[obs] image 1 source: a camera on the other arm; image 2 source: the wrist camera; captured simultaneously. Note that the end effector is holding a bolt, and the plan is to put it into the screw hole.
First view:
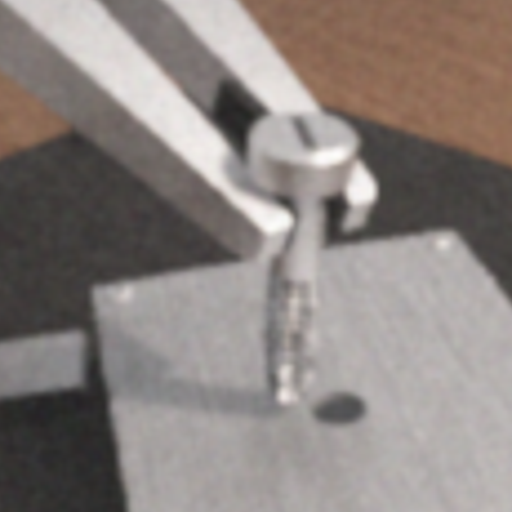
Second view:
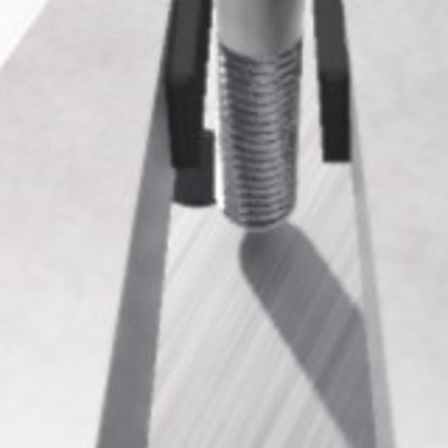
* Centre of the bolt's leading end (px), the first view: [285, 388]
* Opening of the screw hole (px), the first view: [338, 408]
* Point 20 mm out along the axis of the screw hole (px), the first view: [334, 303]
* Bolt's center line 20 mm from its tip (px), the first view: [292, 288]
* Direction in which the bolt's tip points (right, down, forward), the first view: [-0.09, 0.69, 0.71]
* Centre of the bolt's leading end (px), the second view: [257, 200]
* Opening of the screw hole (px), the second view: [197, 167]
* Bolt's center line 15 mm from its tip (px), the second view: [258, 95]
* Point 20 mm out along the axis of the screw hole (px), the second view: [197, 54]
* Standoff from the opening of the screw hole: 4.1 mm
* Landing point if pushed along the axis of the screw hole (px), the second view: [255, 221]
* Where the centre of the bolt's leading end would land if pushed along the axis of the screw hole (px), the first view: [287, 408]
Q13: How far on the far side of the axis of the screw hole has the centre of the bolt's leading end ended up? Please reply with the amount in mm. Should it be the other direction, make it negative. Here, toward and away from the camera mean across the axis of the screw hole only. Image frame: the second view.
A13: -6.0
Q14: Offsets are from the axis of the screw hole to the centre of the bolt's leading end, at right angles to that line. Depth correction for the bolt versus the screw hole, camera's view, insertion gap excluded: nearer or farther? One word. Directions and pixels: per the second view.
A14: farther
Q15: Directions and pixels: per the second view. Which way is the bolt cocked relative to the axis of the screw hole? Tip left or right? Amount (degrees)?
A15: 1° right
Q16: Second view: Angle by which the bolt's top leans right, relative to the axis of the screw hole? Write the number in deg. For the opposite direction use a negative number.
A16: -1
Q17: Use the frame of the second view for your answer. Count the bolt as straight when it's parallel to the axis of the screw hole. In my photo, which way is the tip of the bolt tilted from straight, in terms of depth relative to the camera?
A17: Toward the camera
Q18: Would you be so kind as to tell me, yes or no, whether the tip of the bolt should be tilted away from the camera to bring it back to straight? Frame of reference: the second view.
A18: Yes
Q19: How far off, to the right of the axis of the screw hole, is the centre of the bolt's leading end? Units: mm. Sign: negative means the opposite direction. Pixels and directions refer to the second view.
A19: 6.2
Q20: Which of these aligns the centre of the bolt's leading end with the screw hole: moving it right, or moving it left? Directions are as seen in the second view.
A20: Left
